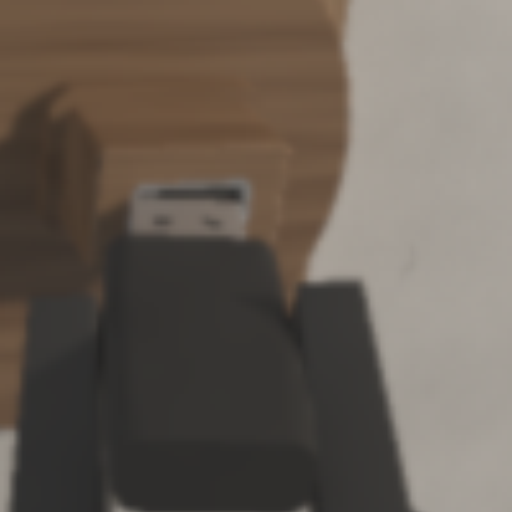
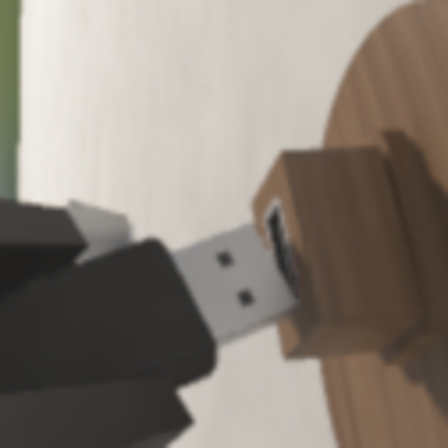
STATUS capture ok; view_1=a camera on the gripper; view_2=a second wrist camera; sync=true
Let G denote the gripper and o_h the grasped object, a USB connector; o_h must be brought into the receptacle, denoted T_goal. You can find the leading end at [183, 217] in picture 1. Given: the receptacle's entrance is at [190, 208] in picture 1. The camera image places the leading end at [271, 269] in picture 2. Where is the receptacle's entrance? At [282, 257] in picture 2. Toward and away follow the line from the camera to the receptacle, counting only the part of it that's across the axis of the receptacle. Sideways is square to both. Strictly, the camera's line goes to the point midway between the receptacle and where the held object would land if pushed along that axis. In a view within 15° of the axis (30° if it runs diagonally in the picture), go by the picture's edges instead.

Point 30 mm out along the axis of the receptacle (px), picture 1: [298, 345]
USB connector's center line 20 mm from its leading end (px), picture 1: [194, 307]
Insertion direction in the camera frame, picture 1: [-0.36, -0.33, 0.87]
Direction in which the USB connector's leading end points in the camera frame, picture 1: [-0.08, -0.32, 0.94]
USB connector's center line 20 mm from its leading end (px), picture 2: [123, 329]
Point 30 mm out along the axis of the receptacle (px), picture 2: [37, 278]
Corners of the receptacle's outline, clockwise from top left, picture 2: [277, 202], [299, 298], [286, 313], [266, 220]
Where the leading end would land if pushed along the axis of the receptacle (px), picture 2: [284, 268]
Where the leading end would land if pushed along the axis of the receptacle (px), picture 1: [178, 210]
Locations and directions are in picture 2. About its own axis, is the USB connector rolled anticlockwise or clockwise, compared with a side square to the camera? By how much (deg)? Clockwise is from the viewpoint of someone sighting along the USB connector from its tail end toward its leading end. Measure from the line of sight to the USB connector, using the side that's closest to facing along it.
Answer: Anticlockwise, 16 deg
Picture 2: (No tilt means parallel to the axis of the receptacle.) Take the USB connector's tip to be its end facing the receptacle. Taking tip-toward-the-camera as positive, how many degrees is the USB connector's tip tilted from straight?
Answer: -7 degrees
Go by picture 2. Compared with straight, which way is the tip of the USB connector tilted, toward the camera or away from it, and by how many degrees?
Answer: Away from the camera, 7°
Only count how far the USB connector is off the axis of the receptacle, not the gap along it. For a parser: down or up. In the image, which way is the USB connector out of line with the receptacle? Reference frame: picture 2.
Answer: down
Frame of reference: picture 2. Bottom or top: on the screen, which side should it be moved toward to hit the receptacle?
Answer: top
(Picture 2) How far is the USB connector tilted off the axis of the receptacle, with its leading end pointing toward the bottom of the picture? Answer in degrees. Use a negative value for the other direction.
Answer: -15
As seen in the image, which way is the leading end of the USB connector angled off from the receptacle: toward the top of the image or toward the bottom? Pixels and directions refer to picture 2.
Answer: top
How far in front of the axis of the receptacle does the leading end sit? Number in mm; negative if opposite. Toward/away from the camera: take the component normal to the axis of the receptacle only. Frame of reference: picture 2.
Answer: 1
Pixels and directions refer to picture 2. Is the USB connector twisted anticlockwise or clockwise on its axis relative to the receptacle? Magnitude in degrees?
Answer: Anticlockwise, 2 deg
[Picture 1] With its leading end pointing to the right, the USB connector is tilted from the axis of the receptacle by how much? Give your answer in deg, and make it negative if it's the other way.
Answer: 13
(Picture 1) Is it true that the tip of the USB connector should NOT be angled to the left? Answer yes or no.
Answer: no
